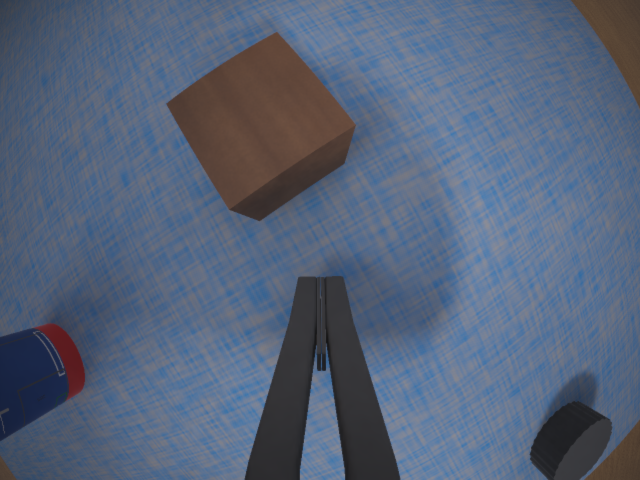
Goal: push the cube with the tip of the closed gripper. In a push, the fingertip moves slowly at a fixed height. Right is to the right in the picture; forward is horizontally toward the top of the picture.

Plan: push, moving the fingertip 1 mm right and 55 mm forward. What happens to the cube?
It slides, and turns counterclockwise by about 30° (seen from above).

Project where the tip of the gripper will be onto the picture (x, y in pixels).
[324, 143]

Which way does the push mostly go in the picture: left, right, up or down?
up

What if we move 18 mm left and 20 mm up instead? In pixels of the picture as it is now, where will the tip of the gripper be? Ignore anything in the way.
[264, 296]

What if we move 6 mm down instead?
[320, 285]

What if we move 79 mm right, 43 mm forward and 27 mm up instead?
[542, 169]

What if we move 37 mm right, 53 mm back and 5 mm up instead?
[411, 411]
